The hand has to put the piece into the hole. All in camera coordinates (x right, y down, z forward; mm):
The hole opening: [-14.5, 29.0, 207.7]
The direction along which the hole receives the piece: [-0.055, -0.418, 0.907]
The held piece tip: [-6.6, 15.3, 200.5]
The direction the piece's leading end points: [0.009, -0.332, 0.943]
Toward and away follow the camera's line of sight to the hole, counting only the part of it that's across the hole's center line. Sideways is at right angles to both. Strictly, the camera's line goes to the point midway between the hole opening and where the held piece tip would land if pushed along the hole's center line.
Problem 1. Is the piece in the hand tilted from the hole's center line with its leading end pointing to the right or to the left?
right
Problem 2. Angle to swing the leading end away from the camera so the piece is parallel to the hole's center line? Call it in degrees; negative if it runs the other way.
-5
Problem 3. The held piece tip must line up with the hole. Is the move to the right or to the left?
left
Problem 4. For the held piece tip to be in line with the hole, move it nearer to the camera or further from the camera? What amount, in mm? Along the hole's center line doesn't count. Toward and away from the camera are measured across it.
15.5 mm further
